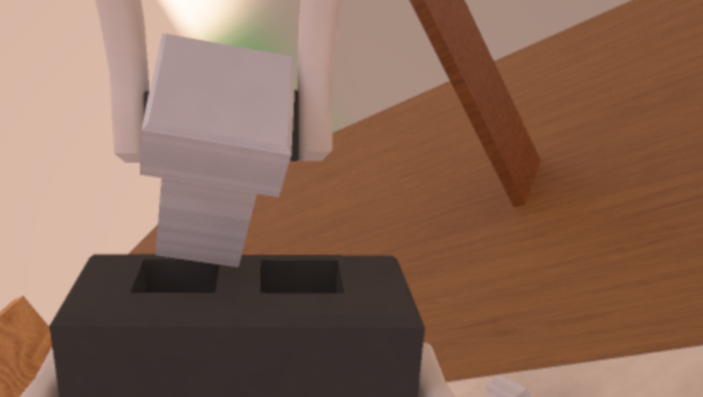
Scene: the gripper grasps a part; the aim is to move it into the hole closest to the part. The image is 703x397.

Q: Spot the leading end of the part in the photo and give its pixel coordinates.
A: (201, 228)
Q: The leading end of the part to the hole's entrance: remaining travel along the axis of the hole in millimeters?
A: 12 mm
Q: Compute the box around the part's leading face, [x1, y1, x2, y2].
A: [155, 191, 244, 267]
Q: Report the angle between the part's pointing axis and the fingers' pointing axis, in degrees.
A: 45
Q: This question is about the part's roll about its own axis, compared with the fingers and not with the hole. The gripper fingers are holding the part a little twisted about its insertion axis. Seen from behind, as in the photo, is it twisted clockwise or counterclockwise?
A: Clockwise
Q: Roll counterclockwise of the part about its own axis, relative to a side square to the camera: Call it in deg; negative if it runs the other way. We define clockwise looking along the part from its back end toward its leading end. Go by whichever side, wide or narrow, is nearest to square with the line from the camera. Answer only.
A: 1
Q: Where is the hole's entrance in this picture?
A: (177, 275)
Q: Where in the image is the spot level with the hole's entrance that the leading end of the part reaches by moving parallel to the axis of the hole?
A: (203, 273)
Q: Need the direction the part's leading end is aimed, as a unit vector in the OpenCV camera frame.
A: [-0.18, 0.54, 0.82]
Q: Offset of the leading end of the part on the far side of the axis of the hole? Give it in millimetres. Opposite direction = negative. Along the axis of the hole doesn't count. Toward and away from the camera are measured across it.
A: 0
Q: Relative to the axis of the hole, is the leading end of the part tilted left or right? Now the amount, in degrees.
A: 6° left
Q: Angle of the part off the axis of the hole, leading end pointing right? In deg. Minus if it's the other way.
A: -6
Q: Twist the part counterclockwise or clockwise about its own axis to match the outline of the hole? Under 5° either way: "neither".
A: neither
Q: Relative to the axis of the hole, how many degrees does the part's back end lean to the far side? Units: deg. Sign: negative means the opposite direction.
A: -32
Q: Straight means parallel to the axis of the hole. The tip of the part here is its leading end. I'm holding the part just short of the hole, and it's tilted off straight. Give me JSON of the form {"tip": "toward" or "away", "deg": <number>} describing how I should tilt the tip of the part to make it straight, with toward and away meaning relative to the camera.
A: {"tip": "toward", "deg": 32}
